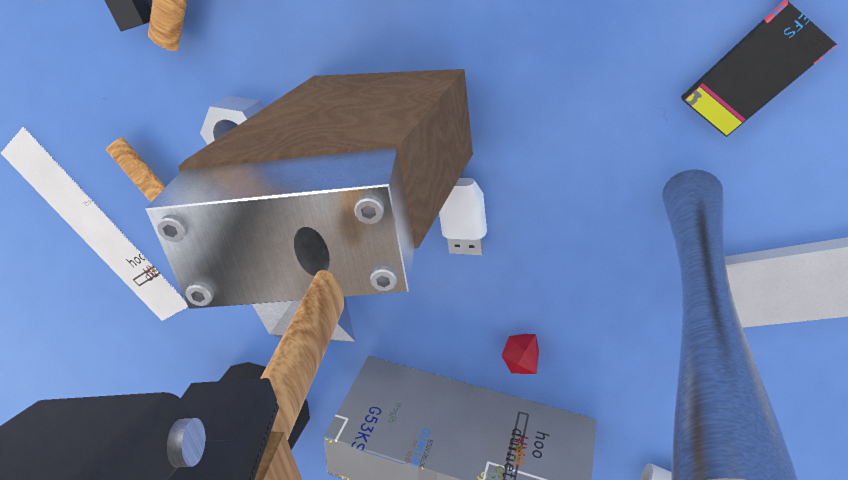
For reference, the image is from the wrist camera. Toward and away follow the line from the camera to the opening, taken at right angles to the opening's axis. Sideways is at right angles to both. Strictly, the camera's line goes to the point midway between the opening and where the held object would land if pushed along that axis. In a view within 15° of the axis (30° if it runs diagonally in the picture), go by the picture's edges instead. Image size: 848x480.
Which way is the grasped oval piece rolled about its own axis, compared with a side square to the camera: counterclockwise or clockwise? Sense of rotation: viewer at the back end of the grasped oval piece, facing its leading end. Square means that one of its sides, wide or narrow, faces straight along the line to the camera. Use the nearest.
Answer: Counterclockwise
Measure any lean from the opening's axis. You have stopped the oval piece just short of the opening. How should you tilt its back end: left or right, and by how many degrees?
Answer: Right, 5°
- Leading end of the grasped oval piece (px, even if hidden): [329, 291]
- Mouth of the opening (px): [311, 252]
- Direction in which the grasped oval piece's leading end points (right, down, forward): [0.14, -0.51, 0.85]
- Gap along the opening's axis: 14.4 mm
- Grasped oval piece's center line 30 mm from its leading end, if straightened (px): [298, 391]
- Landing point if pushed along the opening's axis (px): [341, 256]
